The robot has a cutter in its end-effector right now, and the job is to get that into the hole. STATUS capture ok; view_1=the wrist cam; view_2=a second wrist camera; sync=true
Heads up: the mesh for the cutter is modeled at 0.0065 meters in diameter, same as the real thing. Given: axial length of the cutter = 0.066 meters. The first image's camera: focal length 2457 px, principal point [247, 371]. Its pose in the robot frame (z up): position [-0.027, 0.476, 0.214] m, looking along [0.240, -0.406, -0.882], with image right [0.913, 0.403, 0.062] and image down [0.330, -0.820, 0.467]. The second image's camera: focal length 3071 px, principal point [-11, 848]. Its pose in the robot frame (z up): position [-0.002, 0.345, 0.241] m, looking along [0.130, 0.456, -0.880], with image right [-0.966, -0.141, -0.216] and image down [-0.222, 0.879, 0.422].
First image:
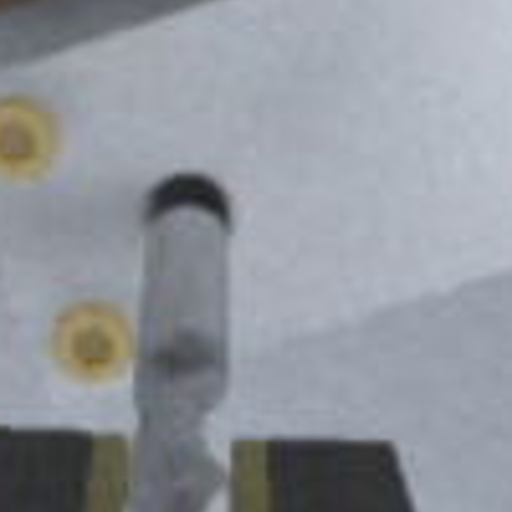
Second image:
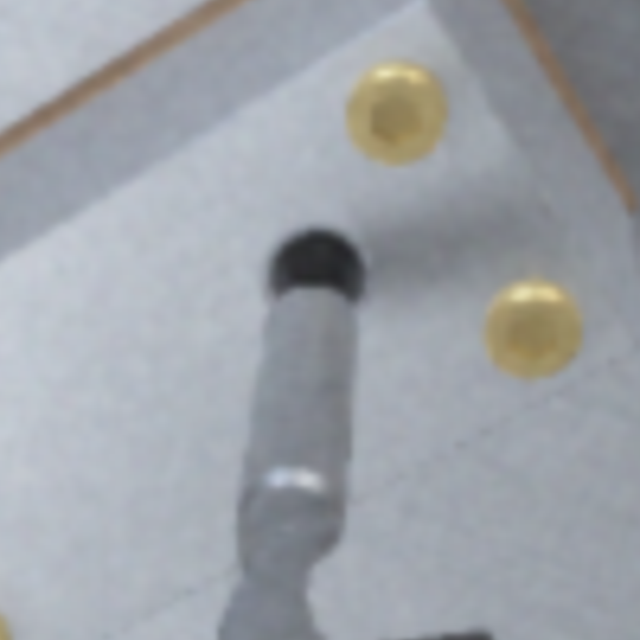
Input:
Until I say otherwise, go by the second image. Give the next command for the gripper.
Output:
It's lined up and straight, so slide it straight in.
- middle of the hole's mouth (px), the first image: [188, 215]
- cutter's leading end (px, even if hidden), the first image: [187, 244]
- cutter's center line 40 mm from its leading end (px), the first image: [180, 435]
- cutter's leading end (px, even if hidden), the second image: [311, 328]
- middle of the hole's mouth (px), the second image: [317, 279]
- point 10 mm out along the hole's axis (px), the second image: [310, 337]
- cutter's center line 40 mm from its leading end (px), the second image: [280, 605]
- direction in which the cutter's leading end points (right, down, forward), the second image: [0.13, -0.53, 0.84]
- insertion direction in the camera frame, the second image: [0.13, -0.54, 0.83]
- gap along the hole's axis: 0.83 cm
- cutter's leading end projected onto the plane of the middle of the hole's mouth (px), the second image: [317, 280]
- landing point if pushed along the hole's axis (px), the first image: [188, 214]
